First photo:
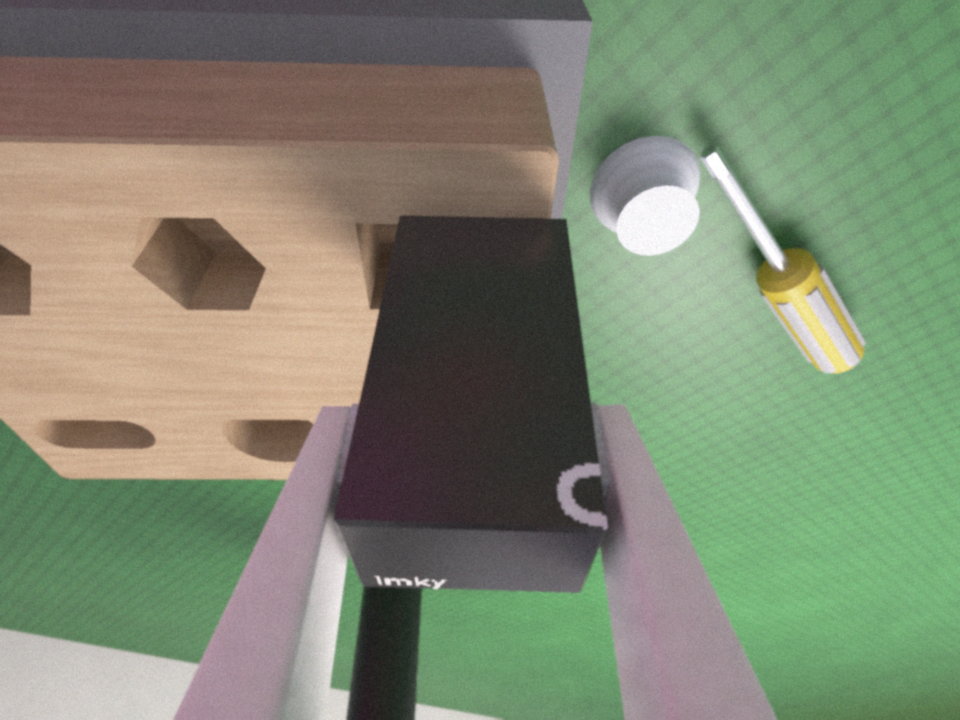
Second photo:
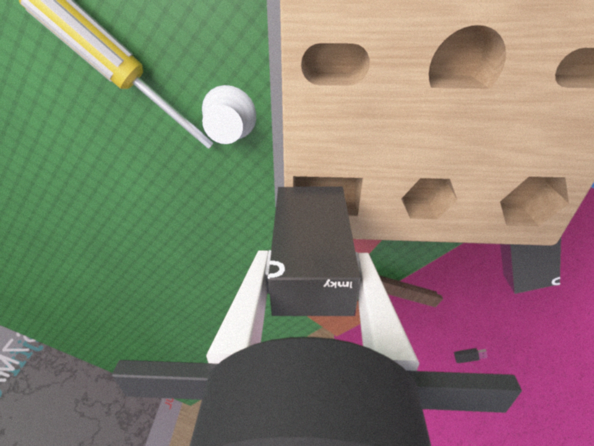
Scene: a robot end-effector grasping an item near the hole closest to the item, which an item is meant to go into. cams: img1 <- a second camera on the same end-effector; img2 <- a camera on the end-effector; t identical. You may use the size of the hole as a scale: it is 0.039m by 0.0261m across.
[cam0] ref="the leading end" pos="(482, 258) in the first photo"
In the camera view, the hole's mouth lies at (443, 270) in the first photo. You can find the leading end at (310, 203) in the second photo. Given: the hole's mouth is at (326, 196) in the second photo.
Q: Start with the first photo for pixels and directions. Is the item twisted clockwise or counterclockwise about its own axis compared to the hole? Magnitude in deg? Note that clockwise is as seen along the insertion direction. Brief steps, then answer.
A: Across its leading end, its midline runs from (408, 256) to (557, 260)
Matched to the hole, that would run from (407, 255) to (557, 261)
So it's rolled about 1° counterclockwise
Final answer: counterclockwise, 1°
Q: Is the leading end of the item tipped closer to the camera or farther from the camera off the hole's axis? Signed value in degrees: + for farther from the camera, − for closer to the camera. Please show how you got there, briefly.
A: Leading end at (482, 258)
50 mm back along its center line: (475, 434)
If it were straight, that would be at (486, 433)
The difference has a component of 2.0 px farther from the camera
At about 3.28 px/mm, that's 2.0 / 3.28 = 0.6 mm
Its back end leans asin(0.6 / 50) = 1° that way, so its leading end points closer to the camera
Final answer: -1
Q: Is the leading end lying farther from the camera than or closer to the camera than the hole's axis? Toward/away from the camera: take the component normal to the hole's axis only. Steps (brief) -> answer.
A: The first photo: leading end at (482, 258), hole at (443, 270)
The second photo: leading end at (310, 203), hole at (326, 196)
Let g be the gap along the axis, d the offset away from the first photo's camera, and s the offset to the right in the first photo
s ≈ 9.3 mm
In the first photo it looks -3.4 mm out along the axis: 0.62 g + 0.78 d - 0.04 s = -3.4
In the second photo it looks 3.6 mm out along the axis: 0.54 g - 0.84 d - 0.08 s = 3.6
Solving: g = 0.9 mm, d = -4.6 mm
Final answer: closer
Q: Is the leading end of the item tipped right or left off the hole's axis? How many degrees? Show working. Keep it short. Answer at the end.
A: Leading end at (482, 258)
50 mm back along its center line: (475, 434)
If it were straight, that would be at (486, 433)
The difference has a component of 10.6 px left
At about 5.67 px/mm, that's 10.6 / 5.67 = 1.9 mm
Its back end leans asin(1.9 / 50) = 2° that way, so its leading end points right
Final answer: right, 2°
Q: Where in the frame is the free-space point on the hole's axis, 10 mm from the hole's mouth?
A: (441, 297)
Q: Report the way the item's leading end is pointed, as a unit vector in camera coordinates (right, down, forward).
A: [0.03, -0.75, 0.66]
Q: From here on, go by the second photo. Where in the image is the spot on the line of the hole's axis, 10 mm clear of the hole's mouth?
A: (326, 206)
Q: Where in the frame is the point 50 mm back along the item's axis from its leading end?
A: (312, 261)
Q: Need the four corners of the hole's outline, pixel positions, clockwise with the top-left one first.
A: (292, 176), (363, 177), (357, 215), (293, 213)
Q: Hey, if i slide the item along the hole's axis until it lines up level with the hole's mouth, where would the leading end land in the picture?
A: (310, 202)
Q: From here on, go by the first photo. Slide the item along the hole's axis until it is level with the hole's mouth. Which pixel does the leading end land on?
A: (482, 256)
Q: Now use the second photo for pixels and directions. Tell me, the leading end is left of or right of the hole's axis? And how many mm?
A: left, 9.6 mm
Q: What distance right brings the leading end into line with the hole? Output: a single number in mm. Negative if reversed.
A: 9.6
